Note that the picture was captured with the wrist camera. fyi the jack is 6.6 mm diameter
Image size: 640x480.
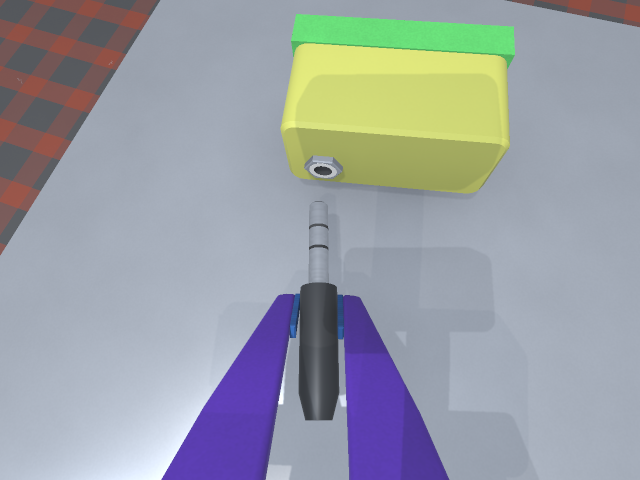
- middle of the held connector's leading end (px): (318, 204)
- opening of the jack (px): (323, 170)
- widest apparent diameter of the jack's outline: 18 px
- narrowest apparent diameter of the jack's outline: 9 px
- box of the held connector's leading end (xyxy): [312, 200, 325, 207]
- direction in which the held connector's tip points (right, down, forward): [-0.01, -0.91, 0.42]
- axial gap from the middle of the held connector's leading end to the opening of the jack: 14 mm
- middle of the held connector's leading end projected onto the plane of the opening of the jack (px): (323, 168)
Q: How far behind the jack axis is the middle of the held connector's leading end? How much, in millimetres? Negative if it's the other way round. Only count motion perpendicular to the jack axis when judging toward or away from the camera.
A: -2
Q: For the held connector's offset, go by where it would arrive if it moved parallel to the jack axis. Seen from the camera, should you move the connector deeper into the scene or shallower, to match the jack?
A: Deeper
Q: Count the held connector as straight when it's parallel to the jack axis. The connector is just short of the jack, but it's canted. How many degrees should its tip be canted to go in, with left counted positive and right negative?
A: -7°
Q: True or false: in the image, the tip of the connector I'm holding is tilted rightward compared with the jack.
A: False
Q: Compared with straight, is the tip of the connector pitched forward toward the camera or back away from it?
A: The tip is pitched back away from the camera.
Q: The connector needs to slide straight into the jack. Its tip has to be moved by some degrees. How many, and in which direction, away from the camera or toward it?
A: 5 degrees, toward the camera.
